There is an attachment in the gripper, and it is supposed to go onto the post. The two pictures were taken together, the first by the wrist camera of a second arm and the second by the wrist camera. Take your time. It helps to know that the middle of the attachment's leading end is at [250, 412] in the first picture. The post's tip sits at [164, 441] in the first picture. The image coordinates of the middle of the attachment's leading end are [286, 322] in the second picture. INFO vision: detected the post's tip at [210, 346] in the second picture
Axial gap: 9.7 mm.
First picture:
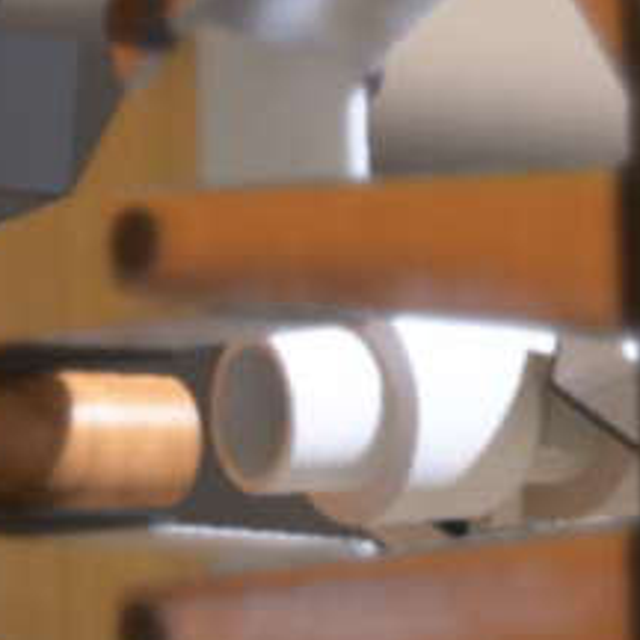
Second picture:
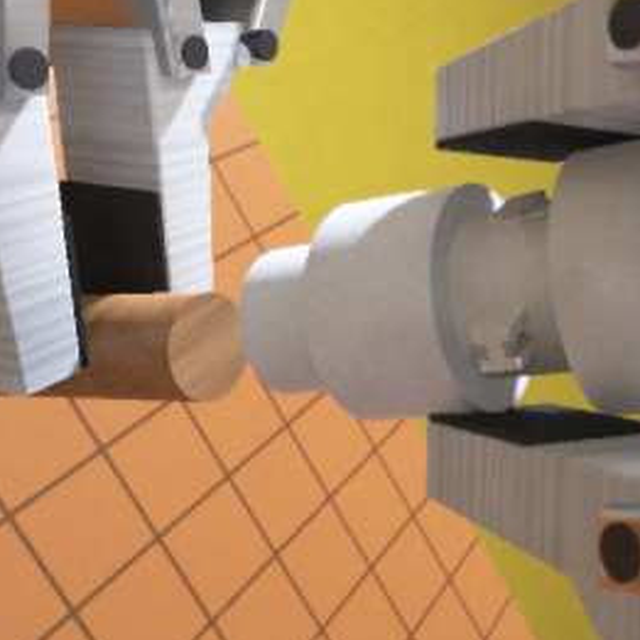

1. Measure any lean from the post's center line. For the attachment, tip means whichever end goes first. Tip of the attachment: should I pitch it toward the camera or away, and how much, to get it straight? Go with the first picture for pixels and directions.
Toward, 5°
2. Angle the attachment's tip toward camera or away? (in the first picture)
toward
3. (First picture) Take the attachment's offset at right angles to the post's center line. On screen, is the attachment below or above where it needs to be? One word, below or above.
above
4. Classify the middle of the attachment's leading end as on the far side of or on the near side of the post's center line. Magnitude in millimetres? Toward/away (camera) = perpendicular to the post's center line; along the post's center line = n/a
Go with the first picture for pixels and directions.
Near side, 2.0 mm
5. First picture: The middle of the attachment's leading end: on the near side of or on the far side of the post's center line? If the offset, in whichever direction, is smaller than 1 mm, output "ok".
Near side
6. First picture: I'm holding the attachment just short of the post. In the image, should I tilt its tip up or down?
Up
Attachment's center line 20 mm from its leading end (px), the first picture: [400, 409]
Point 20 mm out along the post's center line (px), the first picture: [313, 443]
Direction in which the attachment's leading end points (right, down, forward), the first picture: [-0.93, 0.01, -0.38]
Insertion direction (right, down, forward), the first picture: [-0.89, -0.03, -0.46]
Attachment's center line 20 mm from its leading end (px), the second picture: [426, 304]
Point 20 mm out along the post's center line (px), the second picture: [344, 347]
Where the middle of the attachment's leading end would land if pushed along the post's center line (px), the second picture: [225, 322]
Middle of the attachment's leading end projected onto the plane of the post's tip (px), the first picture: [174, 410]
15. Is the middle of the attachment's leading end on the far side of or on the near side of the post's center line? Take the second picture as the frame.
Far side
